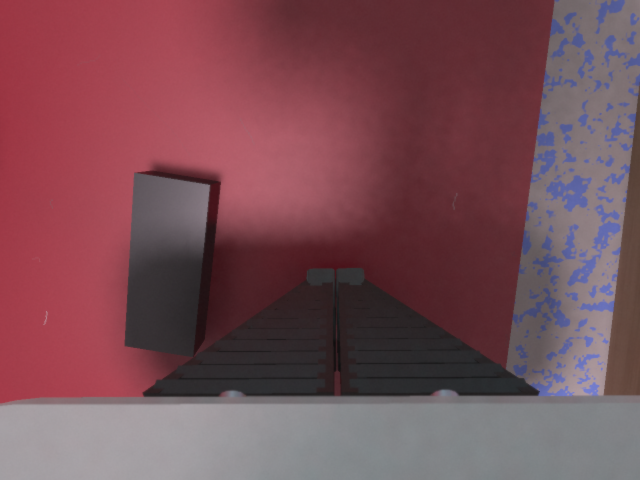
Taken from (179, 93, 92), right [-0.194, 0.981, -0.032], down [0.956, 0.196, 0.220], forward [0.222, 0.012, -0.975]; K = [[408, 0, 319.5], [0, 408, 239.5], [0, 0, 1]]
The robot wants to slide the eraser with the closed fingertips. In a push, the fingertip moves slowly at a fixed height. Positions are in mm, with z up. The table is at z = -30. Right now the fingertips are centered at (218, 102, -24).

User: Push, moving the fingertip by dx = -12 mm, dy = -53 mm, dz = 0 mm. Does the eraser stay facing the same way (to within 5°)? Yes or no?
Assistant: No
